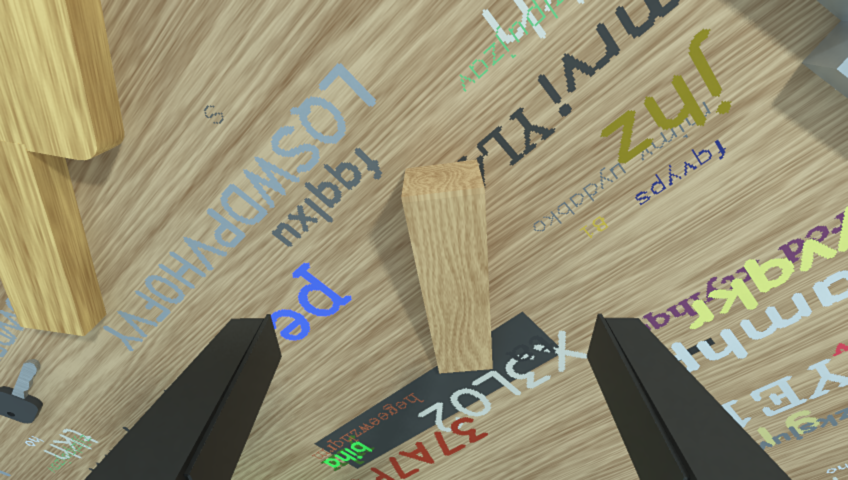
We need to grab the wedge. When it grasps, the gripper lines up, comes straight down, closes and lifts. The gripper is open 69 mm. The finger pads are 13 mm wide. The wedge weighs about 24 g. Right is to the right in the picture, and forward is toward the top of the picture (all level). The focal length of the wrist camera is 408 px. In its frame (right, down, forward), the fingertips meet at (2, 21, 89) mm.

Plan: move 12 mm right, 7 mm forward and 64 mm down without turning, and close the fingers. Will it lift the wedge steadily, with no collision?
Yes

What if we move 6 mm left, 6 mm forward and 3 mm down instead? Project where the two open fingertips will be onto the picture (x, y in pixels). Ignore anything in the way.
(247, 308) and (563, 307)

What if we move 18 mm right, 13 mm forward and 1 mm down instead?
(353, 287) and (693, 286)
